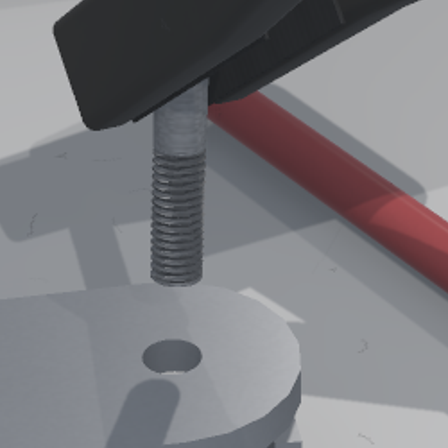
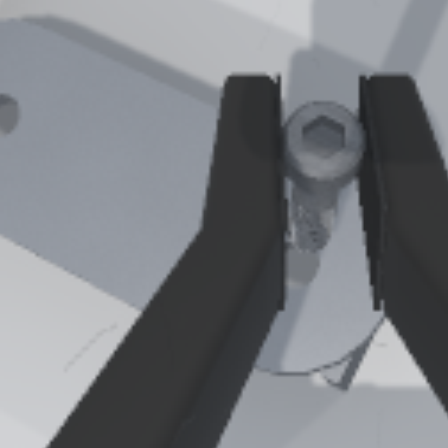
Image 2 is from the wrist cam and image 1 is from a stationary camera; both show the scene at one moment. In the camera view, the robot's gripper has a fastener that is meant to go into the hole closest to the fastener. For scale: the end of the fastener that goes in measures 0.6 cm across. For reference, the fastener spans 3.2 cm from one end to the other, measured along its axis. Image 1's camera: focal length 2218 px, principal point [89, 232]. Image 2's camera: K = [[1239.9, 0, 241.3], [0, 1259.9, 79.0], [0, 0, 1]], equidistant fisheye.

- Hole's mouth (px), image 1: [172, 356]
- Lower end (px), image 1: [176, 277]
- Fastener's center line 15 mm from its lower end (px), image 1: [179, 150]
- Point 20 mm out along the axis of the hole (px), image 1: [165, 205]
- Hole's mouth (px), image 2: [295, 263]
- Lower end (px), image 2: [309, 232]
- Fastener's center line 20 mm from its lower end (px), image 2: [317, 176]
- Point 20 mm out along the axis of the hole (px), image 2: [276, 233]
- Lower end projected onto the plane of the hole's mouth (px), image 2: [315, 244]
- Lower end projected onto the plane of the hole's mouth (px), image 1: [178, 337]
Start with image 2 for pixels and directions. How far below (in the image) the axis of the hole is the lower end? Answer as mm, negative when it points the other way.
-2.6
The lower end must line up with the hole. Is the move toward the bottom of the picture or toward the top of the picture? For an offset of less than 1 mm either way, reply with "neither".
Down
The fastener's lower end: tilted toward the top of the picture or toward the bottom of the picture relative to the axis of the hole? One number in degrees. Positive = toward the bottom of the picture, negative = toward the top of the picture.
7
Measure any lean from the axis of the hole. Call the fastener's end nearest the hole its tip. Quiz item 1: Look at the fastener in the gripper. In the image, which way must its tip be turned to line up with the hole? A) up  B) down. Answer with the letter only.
A
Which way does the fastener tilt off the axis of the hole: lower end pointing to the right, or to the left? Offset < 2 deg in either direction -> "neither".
Left
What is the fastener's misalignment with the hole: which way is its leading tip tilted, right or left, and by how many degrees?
Left, 9 degrees
